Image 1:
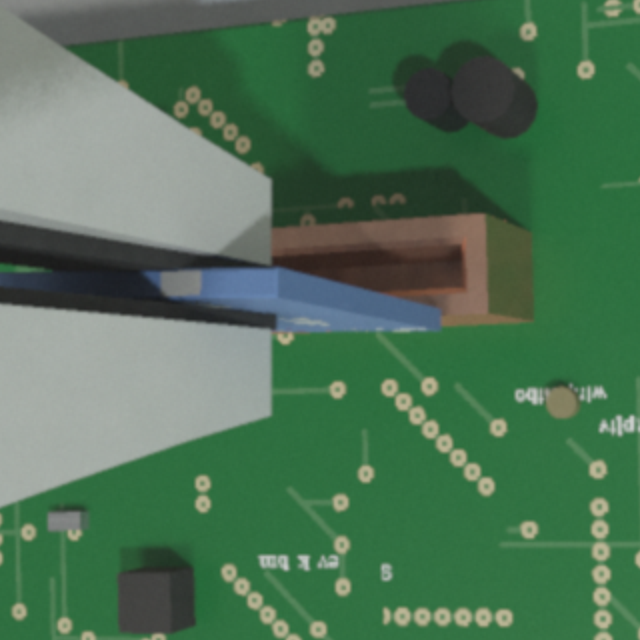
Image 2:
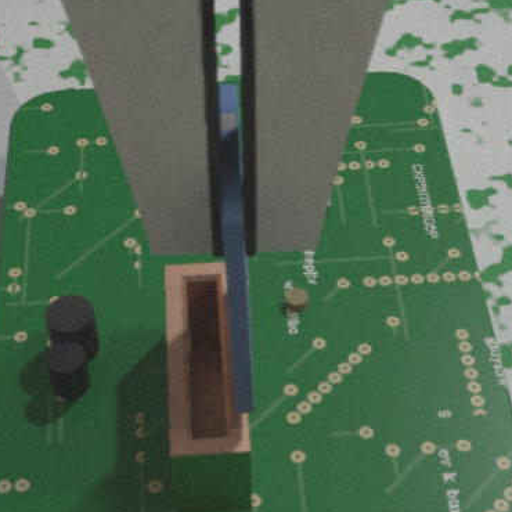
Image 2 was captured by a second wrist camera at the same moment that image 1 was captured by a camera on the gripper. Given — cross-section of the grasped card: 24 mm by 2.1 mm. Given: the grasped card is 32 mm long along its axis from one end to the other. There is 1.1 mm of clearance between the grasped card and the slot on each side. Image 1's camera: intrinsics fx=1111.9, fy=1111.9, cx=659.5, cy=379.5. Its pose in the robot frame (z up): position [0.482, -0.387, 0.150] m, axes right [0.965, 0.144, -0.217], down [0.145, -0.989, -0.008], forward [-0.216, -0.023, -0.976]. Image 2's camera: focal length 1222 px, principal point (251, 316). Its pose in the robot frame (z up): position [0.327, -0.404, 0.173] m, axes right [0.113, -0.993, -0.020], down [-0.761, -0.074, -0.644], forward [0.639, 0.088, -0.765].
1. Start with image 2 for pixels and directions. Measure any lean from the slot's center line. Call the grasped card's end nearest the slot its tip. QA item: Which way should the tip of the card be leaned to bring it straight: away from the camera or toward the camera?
The tip should be leaned 3.2° away from the camera.
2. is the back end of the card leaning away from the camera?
yes
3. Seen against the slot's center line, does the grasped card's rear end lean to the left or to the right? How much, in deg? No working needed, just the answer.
1.1° left
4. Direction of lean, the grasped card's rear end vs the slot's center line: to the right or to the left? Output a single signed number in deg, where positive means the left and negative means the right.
1.1
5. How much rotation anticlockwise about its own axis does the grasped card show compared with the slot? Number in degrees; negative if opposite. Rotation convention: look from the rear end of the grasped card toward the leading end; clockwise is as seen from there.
-2.0
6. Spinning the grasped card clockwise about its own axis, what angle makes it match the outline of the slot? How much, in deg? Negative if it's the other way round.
-2.0
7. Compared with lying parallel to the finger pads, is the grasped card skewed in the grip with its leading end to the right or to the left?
Right
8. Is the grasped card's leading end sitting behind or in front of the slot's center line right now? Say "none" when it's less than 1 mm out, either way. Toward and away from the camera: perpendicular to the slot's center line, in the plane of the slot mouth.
none
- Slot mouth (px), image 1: (339, 272)
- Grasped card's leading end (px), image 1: (326, 321)
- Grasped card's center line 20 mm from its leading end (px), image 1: (213, 301)
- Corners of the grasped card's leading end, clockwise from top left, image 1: (215, 311), (441, 309), (441, 330), (215, 332)
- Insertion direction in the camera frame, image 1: [0.22, 0.01, 0.98]
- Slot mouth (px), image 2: (205, 352)
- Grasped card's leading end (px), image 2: (243, 342)
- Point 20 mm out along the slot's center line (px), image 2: (196, 247)
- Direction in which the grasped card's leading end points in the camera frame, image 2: [0.04, 0.68, 0.73]
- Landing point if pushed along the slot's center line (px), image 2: (243, 352)
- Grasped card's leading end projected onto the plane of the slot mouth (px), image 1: (337, 322)
